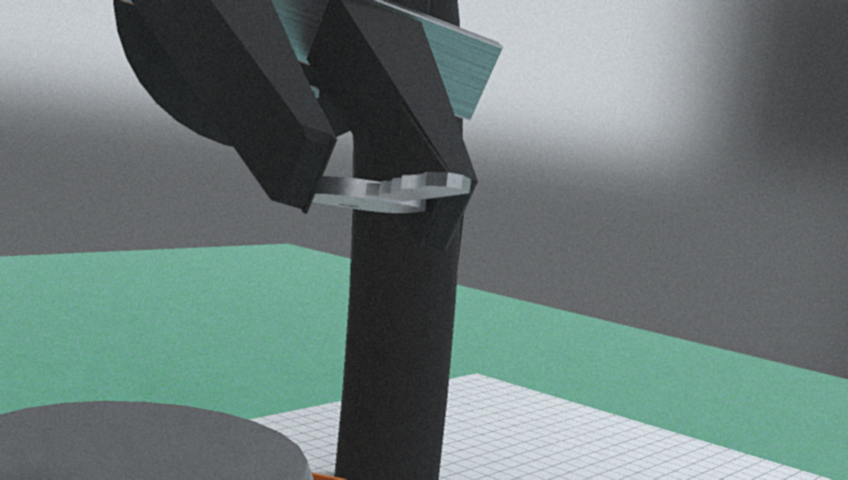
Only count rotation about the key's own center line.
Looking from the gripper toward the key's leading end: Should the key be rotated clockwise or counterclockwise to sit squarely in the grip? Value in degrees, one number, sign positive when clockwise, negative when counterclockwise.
-8
